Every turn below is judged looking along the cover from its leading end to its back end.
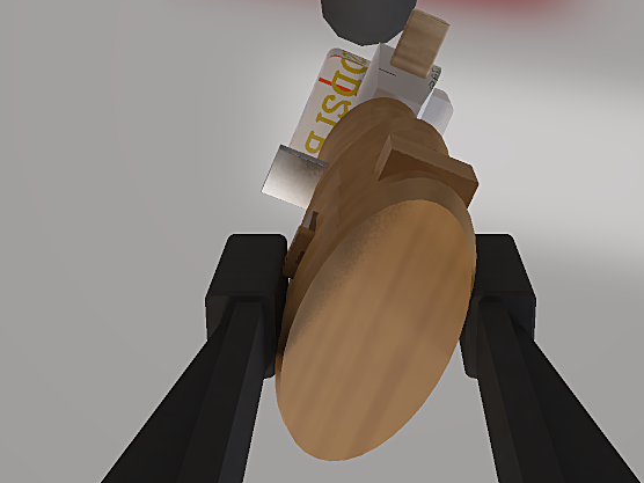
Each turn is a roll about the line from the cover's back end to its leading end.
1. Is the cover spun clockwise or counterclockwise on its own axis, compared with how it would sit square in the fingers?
counterclockwise
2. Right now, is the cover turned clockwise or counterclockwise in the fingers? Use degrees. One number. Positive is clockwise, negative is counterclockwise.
-23
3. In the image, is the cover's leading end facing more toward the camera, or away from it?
away
